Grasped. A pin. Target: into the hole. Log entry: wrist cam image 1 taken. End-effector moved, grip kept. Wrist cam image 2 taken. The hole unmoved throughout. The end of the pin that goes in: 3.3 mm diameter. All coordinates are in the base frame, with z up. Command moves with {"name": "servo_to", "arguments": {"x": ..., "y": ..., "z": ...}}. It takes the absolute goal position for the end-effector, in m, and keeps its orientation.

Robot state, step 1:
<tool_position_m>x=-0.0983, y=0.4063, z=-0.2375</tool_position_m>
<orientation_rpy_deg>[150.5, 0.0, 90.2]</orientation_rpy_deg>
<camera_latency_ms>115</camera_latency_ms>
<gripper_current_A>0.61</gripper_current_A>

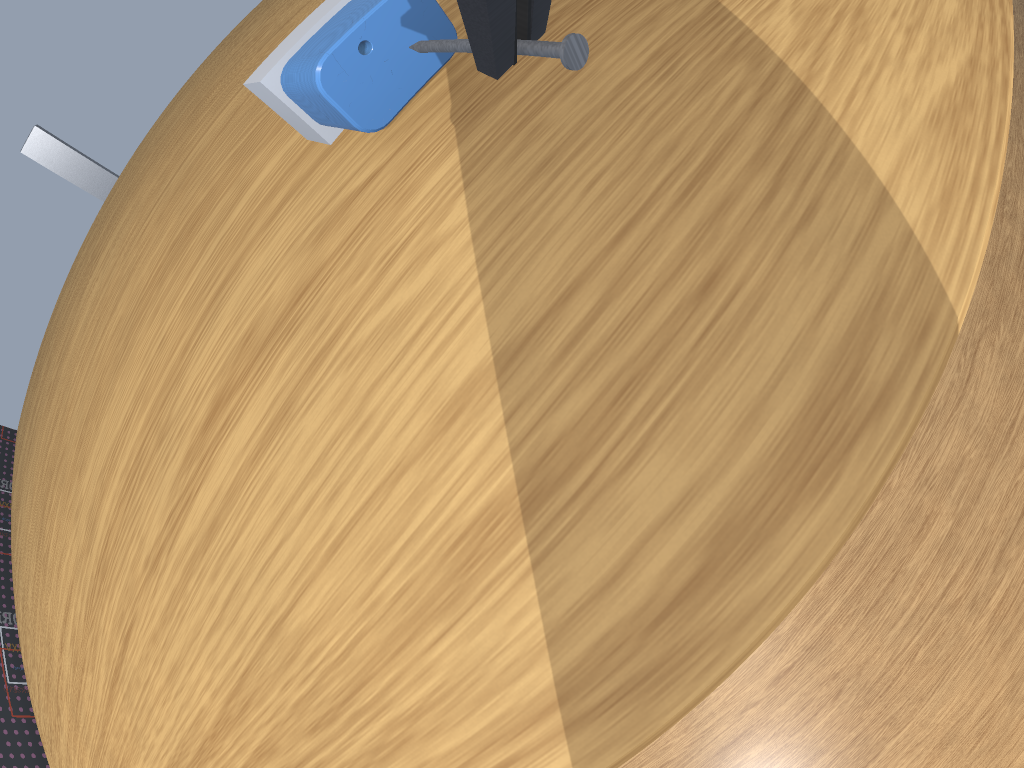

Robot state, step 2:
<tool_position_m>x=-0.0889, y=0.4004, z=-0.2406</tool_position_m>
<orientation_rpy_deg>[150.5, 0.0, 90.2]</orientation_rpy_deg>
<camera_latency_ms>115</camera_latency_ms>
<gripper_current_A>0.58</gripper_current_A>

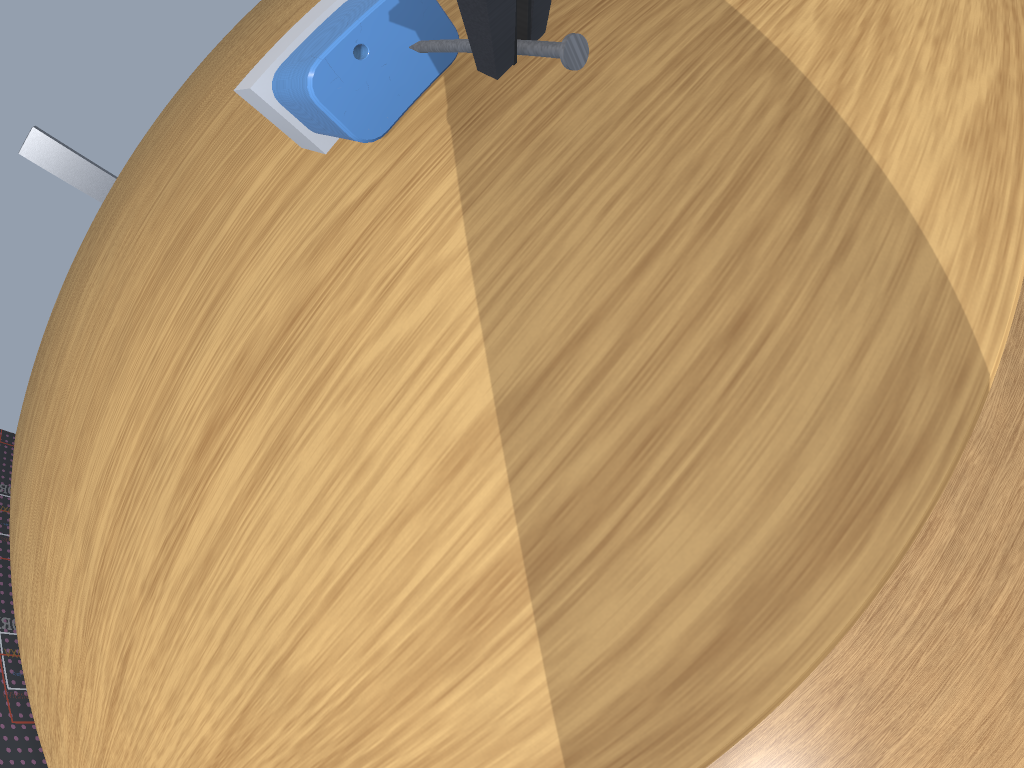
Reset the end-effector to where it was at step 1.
{"name": "servo_to", "arguments": {"x": -0.0983, "y": 0.4063, "z": -0.2375}}
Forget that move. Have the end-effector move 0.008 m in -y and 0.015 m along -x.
{"name": "servo_to", "arguments": {"x": -0.1039, "y": 0.3924, "z": -0.2406}}
